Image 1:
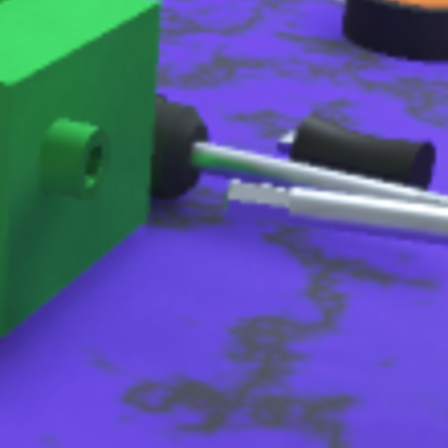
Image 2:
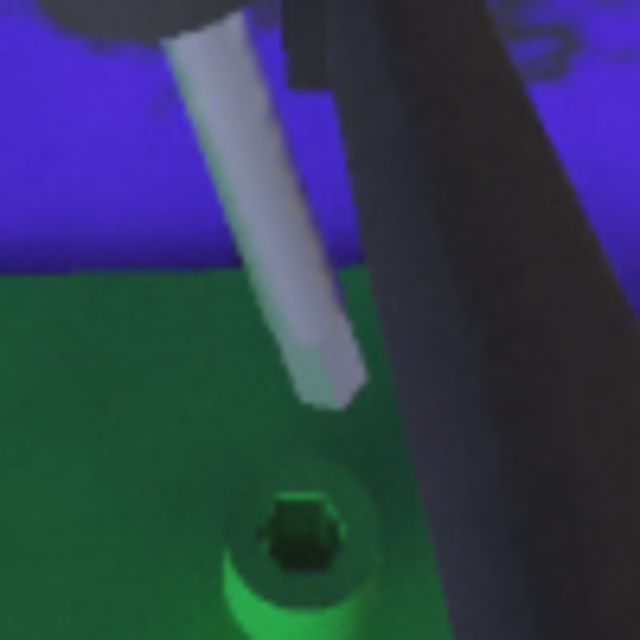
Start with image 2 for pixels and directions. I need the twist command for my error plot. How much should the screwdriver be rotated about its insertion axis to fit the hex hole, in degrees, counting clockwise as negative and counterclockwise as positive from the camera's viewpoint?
17.6°

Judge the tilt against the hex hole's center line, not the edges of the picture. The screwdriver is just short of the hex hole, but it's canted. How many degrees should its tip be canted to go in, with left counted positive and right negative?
+11.7°

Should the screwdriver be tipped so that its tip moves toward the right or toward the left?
Its tip should move toward the left.

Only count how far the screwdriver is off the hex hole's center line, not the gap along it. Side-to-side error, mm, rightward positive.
1.4 mm
